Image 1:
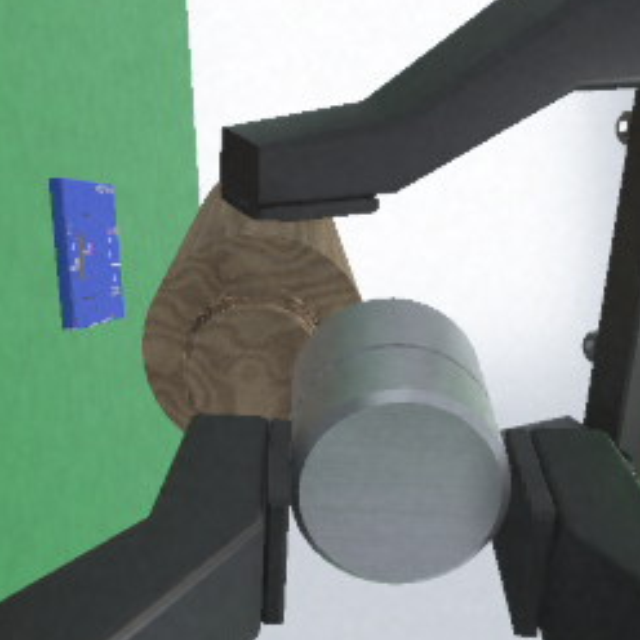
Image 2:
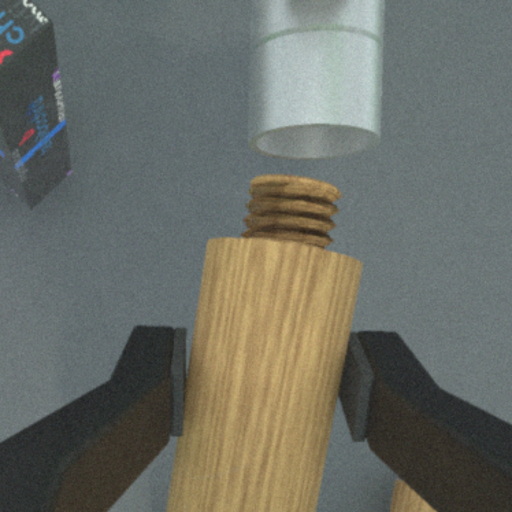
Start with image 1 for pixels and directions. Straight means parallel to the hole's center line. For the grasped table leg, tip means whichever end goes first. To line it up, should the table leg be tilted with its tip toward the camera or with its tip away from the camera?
Tilt it 8° with its tip away from the camera.
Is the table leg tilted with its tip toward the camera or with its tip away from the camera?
It's tilted 8° with its tip toward the camera.
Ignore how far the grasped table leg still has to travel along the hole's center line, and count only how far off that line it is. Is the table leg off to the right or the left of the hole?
It's off to the left.
